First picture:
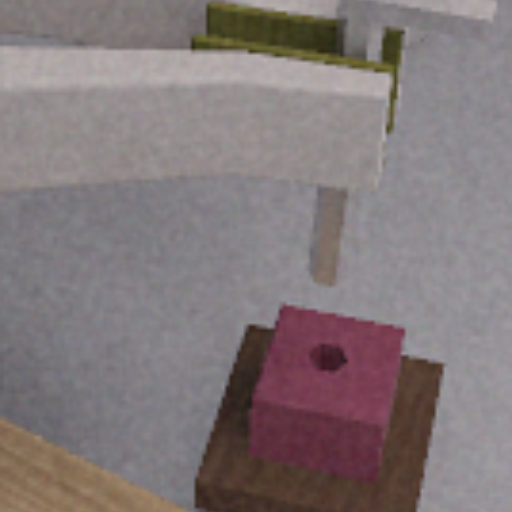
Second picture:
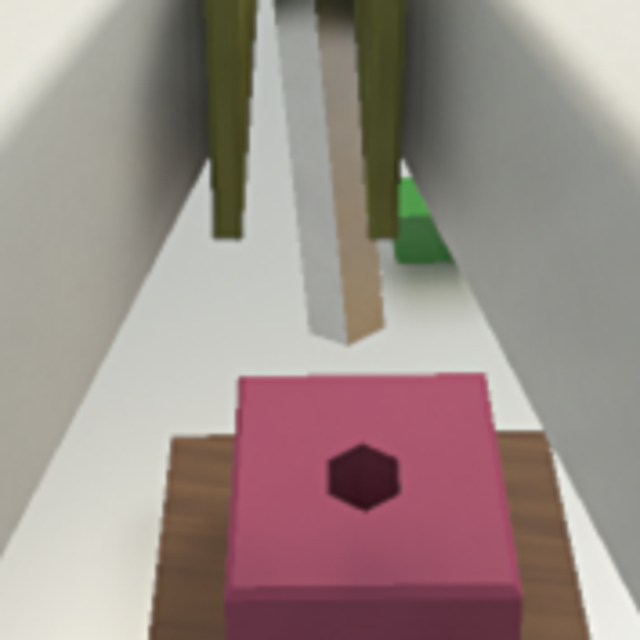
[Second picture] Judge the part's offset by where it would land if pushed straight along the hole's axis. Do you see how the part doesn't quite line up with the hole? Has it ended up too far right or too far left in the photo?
It's ended up too far left.

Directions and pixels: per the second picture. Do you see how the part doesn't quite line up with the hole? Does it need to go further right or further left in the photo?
It needs to go further right.

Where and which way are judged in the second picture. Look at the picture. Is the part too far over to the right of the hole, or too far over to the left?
left

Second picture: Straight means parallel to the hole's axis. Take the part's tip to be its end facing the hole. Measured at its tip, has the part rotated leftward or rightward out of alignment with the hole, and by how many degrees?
Rightward, 4°

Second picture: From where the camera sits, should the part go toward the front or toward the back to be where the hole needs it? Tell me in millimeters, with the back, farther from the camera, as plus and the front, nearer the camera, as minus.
+1.7 mm

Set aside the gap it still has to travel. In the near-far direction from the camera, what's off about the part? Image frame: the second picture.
It's too near the camera.
